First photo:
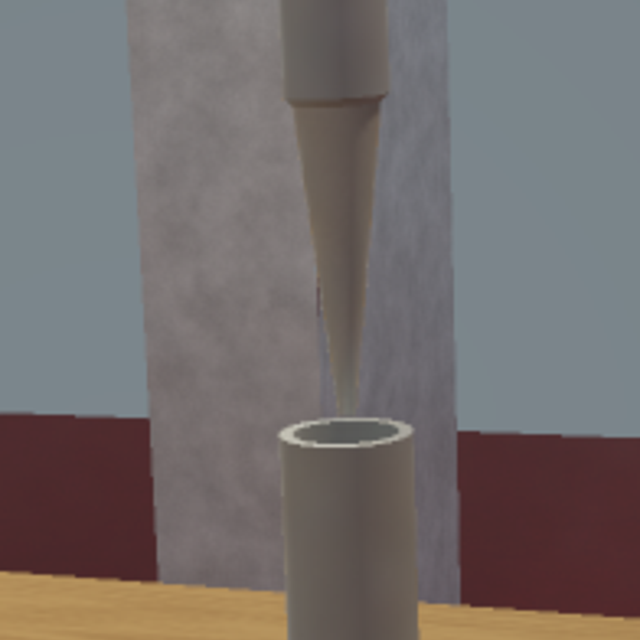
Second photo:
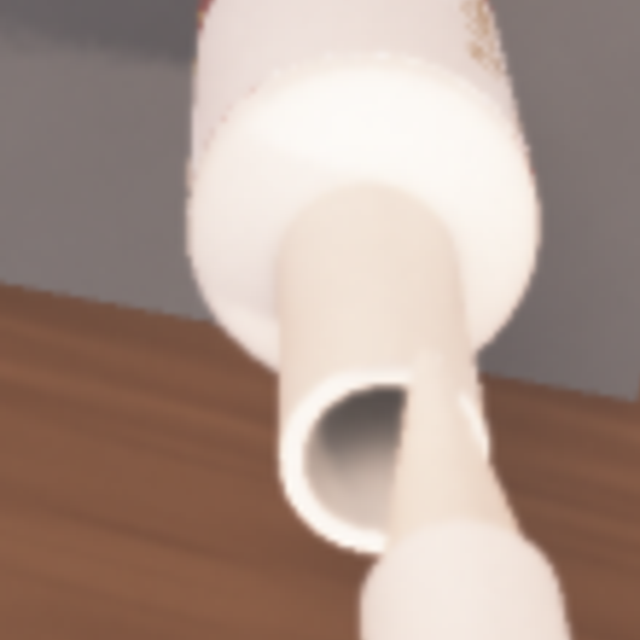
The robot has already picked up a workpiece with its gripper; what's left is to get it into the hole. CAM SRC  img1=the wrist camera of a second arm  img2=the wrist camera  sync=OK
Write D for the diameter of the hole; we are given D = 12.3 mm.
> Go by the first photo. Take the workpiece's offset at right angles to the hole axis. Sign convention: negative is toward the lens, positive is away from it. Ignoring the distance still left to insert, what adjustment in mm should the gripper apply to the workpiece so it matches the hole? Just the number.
-8.6
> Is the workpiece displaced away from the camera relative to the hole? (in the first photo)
Yes
